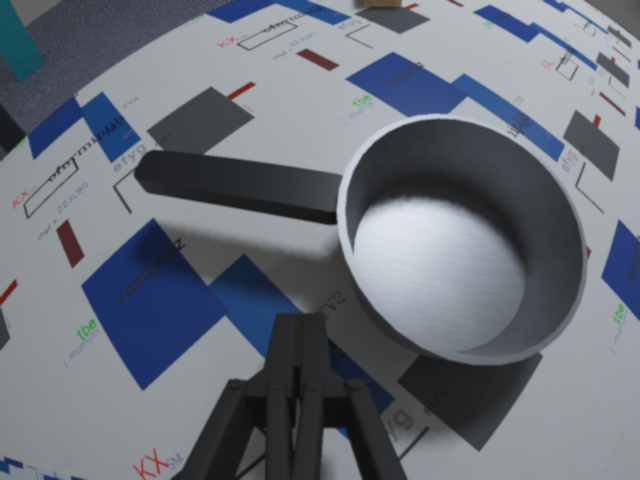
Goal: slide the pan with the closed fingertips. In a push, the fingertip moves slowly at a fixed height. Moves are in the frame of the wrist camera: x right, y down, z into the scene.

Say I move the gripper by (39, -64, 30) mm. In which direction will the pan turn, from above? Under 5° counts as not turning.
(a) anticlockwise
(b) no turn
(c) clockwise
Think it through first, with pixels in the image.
The push goes from (301, 331) to (372, 203).
In the image, it goes mostly up.
The center of mass is at (443, 243).
The push's line passes left of the center of mass.
Pushing up, left of the center of mass, turns it clockwise.
Answer: c

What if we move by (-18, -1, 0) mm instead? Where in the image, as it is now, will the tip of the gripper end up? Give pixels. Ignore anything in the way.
(265, 327)

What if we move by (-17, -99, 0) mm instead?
(266, 126)

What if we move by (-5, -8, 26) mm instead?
(294, 304)

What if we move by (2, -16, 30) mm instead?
(307, 290)
